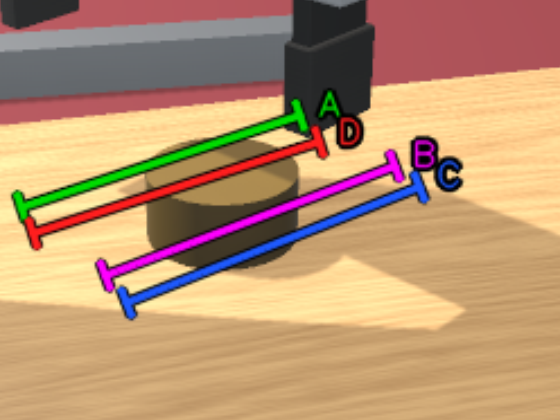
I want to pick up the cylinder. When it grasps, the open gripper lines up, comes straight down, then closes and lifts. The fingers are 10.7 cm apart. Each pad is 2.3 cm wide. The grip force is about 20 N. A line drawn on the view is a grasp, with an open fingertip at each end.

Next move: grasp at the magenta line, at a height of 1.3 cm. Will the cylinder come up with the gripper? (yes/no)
yes
